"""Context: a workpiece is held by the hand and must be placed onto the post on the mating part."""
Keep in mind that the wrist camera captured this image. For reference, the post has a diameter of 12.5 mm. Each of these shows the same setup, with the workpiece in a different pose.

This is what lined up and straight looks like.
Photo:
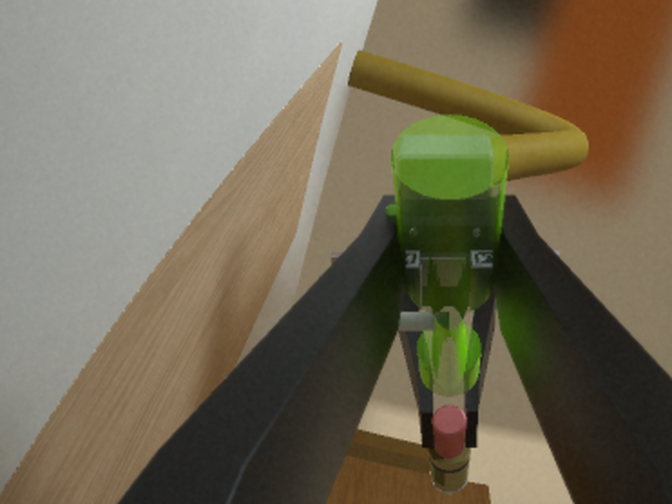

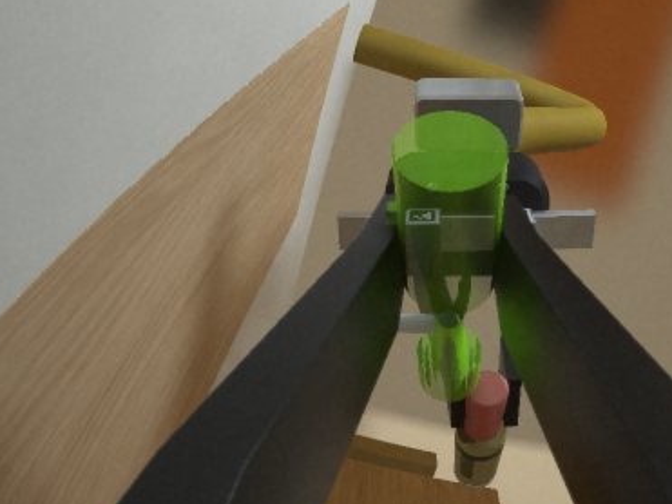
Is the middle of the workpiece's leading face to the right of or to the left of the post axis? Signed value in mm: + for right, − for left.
-11
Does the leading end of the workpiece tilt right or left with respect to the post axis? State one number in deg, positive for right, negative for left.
0
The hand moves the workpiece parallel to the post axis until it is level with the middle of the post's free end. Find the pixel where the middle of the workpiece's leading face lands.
(449, 376)
